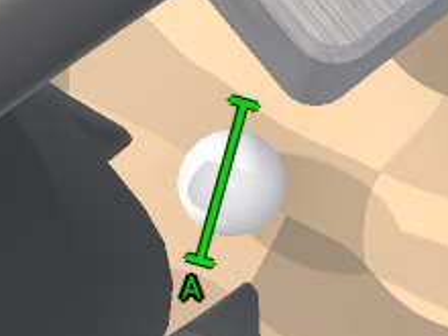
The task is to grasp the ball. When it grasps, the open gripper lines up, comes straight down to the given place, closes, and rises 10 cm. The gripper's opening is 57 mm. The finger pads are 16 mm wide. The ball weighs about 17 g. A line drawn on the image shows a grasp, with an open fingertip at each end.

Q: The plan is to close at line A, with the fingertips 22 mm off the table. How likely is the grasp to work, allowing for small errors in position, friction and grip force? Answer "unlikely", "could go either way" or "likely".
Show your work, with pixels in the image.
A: Open fingertips: [199, 260] and [243, 103]
Way in: clear.
The fingers overlap it by 15 mm from their tips.
Width at the pads: 36 mm
Once gripped, the pads press on it about 10° from head-on.
Weight: about 17 g
Center of mass: [232, 182], 3 mm horizontally from the middle of where it's gripped
The pads can hold that.
Answer: likely
